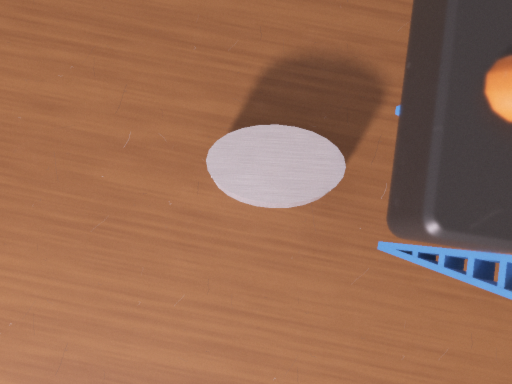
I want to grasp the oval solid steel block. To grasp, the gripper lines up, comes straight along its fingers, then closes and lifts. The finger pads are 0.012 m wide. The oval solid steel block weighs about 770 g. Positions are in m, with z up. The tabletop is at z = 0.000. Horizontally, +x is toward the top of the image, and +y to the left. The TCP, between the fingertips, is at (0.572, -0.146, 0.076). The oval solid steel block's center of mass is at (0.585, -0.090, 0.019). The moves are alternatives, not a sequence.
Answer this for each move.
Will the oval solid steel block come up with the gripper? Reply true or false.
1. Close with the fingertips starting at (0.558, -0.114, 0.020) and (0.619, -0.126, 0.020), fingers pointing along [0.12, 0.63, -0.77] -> false
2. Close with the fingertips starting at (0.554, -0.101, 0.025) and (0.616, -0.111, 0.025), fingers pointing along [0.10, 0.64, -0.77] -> true
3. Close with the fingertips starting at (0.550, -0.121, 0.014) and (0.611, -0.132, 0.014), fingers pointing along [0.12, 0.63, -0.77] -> false
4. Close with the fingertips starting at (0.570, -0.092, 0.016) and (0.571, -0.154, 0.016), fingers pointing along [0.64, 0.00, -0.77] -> false
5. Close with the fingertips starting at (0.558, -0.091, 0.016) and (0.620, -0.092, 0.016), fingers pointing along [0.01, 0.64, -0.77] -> true
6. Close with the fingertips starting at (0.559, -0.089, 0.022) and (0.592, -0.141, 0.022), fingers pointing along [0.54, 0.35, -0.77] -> false
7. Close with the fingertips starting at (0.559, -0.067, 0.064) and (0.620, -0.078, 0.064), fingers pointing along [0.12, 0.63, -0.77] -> false
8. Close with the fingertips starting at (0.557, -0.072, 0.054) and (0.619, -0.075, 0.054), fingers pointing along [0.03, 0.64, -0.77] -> false
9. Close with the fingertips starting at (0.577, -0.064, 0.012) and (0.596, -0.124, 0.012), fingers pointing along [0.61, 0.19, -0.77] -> false
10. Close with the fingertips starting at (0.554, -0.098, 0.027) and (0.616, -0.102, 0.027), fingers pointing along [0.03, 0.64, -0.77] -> true
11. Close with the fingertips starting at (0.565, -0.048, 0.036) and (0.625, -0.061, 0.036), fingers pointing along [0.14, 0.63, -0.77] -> false
